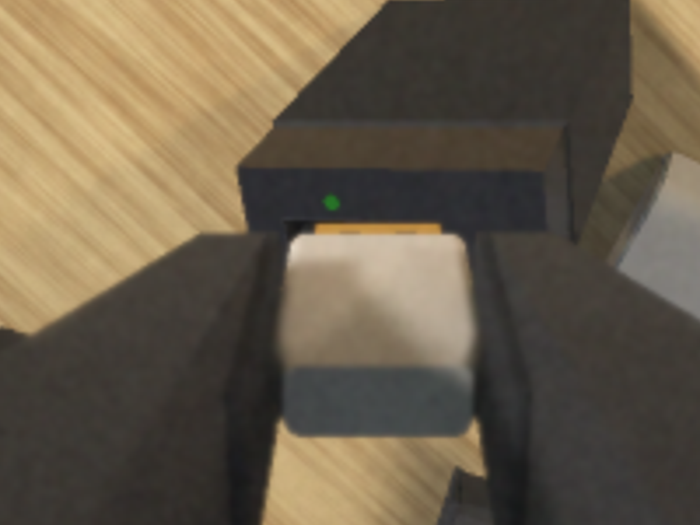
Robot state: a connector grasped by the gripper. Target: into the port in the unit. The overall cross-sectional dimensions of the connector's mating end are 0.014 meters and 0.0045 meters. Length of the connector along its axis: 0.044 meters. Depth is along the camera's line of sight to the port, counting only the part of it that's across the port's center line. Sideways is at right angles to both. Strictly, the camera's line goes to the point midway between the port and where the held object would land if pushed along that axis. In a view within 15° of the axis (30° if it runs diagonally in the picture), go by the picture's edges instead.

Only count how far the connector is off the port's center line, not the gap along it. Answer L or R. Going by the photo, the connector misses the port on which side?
R

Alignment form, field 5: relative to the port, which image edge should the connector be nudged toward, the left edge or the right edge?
Left edge

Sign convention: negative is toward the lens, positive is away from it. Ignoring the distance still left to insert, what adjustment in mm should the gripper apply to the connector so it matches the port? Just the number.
15.2

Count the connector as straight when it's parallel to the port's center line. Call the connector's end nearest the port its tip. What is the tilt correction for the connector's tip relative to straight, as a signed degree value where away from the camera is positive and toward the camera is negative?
-18°

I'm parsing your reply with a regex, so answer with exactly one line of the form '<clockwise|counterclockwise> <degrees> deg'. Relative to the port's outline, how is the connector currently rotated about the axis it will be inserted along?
clockwise 6 deg

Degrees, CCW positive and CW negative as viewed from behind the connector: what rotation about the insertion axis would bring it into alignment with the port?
6°

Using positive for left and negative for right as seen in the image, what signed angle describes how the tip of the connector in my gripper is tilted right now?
9°

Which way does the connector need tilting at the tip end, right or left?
Right

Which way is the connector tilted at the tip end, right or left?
Left
